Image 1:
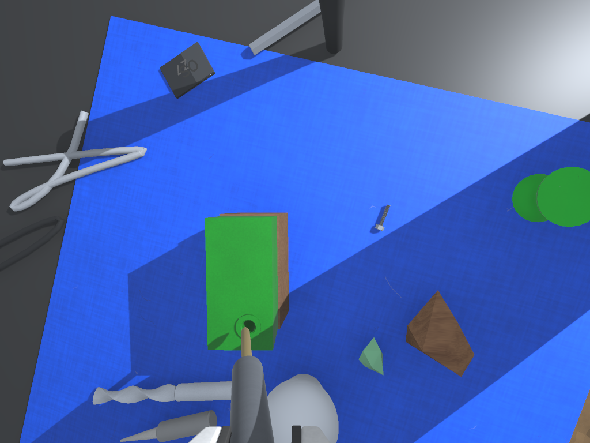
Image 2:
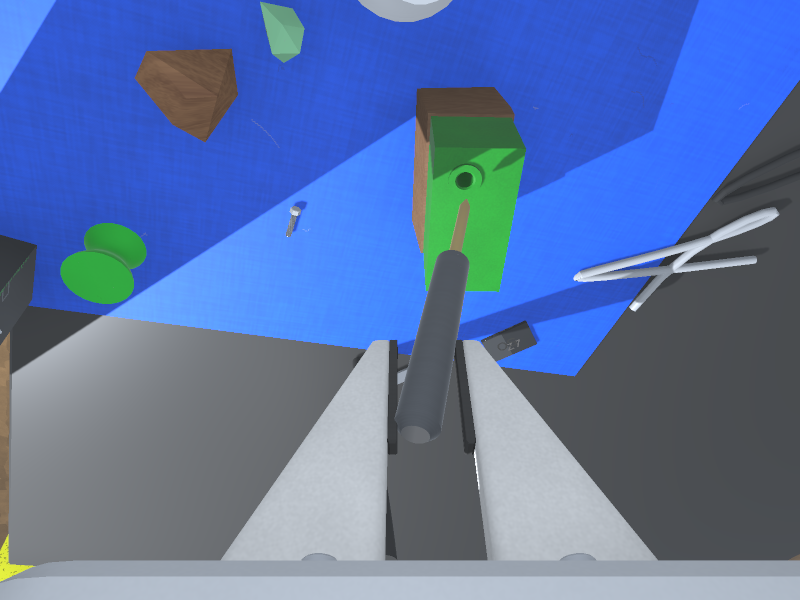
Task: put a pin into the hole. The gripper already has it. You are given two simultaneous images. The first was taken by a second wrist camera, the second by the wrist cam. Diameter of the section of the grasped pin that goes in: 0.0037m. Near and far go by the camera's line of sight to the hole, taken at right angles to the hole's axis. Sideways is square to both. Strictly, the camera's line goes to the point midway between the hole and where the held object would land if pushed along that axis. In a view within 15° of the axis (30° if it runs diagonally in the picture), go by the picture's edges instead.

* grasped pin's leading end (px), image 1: [245, 327]
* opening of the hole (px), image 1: [248, 327]
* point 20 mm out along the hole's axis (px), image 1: [239, 345]
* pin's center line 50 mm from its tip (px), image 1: [248, 388]
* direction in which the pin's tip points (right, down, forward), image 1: [-0.18, -0.03, 0.98]
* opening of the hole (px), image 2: [465, 180]
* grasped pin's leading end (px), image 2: [466, 199]
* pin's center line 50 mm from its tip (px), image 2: [447, 286]
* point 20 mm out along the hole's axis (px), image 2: [471, 208]
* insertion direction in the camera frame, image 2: [0.00, -0.64, 0.76]
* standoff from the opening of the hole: 8 mm
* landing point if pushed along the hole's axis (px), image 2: [464, 188]
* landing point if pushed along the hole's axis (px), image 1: [248, 320]
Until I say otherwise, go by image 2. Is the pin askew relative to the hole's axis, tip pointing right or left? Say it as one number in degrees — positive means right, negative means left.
12
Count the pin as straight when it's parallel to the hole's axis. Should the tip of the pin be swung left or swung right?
It should be swung left.
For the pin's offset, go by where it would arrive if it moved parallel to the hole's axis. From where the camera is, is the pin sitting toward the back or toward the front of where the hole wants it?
back
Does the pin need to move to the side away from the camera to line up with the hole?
No
